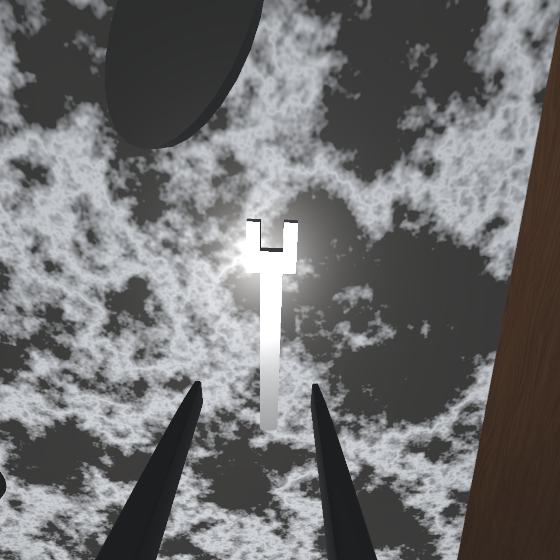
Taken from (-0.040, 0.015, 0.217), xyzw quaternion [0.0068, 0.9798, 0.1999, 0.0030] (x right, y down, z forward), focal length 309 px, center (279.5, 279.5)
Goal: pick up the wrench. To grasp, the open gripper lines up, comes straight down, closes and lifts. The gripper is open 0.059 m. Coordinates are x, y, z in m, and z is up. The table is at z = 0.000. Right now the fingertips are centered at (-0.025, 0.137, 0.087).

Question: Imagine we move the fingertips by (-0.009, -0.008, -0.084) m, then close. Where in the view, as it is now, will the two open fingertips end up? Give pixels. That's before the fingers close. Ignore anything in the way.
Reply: (237, 305) and (313, 307)

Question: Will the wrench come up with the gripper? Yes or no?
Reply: Yes
